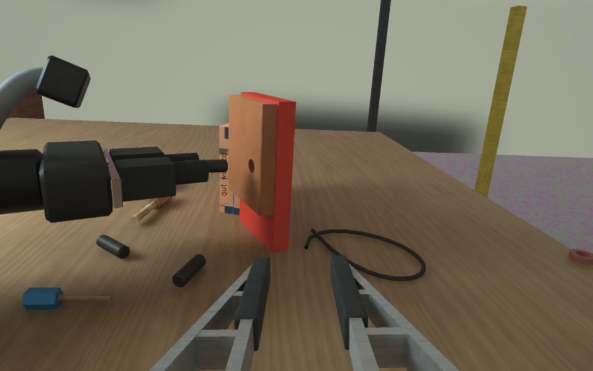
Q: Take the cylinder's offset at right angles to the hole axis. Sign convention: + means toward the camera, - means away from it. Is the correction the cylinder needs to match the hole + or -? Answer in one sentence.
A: The correction is +.
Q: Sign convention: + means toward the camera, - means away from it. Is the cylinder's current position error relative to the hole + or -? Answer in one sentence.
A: The error is -.
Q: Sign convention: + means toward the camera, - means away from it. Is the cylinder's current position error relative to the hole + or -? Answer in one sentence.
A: The error is -.
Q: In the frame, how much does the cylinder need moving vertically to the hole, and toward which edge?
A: 2.4 mm, toward the bottom edge
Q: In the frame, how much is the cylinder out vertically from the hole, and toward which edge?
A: 2.4 mm, toward the top edge
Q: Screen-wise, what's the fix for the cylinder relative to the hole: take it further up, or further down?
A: Take it further down on the screen.
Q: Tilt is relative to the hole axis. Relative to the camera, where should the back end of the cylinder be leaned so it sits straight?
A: Toward the camera
